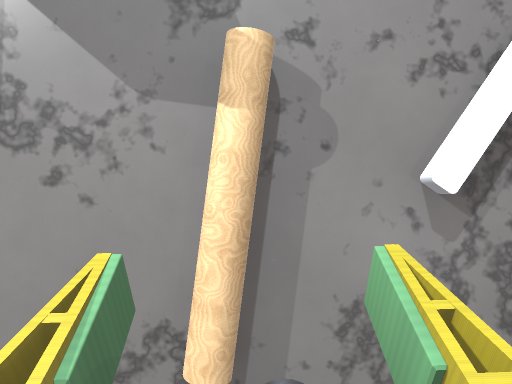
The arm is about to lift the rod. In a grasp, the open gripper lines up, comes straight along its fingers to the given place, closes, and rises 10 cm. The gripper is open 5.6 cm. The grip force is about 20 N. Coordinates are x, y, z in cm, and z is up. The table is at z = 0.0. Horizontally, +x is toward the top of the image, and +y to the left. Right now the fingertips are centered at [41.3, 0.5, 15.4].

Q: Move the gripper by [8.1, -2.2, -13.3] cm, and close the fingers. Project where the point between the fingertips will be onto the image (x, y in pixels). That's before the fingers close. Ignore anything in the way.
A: [285, 90]

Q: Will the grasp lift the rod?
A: No

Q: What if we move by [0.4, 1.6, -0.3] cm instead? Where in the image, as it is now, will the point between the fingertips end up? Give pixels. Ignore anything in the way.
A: [184, 258]

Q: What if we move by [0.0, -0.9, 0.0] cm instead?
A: [288, 279]

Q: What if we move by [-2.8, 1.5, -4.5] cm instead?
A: [205, 327]

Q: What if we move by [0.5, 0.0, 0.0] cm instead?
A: [249, 258]

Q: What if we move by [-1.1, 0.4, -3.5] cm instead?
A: [238, 286]

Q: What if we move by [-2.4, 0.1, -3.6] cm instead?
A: [247, 327]

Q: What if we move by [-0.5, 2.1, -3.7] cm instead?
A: [186, 268]
